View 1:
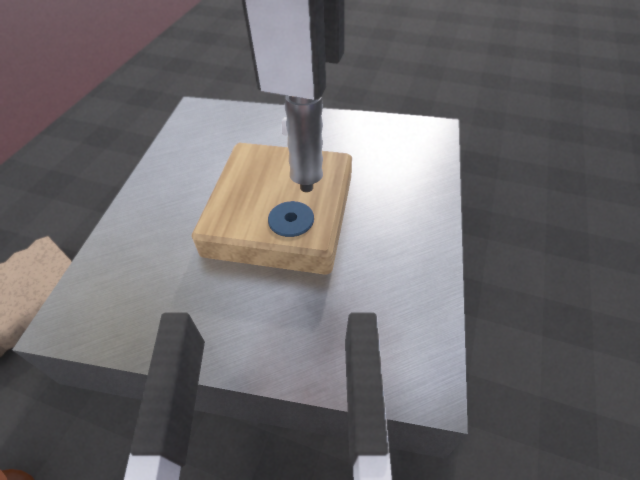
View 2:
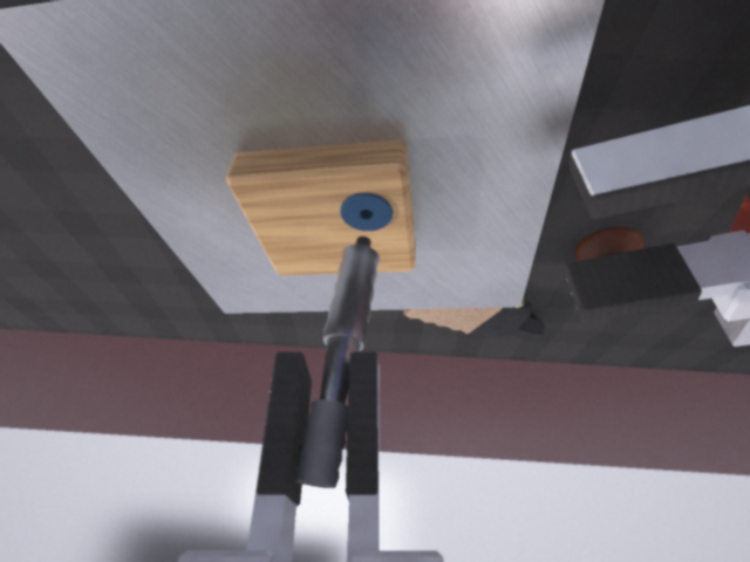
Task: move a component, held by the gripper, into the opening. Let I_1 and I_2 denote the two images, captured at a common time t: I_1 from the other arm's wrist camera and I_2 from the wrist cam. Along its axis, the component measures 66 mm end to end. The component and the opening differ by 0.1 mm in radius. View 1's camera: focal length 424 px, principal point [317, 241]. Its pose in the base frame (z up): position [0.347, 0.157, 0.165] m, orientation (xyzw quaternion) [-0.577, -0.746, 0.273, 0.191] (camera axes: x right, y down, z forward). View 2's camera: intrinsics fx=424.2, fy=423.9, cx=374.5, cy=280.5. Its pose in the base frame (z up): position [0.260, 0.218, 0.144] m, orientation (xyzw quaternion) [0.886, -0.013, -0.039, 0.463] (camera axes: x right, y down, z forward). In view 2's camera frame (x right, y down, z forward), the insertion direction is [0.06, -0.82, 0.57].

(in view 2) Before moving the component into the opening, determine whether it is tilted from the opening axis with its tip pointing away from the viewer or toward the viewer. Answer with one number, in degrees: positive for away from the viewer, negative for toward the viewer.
-1

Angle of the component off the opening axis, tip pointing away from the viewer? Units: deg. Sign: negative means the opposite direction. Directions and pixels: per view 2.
-1

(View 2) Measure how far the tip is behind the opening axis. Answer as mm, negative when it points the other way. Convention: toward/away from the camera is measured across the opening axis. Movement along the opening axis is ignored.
-8

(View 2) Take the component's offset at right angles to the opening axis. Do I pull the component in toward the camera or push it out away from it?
Push it out away from the camera, 8 mm.

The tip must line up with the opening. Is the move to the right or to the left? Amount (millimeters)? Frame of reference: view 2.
0 mm

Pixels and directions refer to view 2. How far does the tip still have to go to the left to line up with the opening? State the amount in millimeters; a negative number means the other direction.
0

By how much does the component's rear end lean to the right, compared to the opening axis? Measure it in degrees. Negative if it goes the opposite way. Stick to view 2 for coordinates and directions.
-5

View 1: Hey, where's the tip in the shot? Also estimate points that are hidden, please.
[306, 188]

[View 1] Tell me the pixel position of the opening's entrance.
[290, 217]

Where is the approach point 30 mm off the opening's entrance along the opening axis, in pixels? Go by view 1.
[283, 154]

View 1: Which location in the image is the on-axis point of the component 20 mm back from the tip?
[304, 137]

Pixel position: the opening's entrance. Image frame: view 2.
[366, 214]

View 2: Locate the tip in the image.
[363, 240]

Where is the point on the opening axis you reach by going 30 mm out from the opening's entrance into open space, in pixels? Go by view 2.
[359, 289]

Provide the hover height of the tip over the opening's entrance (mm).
18 mm

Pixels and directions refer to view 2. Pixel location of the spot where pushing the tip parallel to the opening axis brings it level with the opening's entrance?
[367, 198]

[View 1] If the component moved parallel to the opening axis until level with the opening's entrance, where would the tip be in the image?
[309, 222]
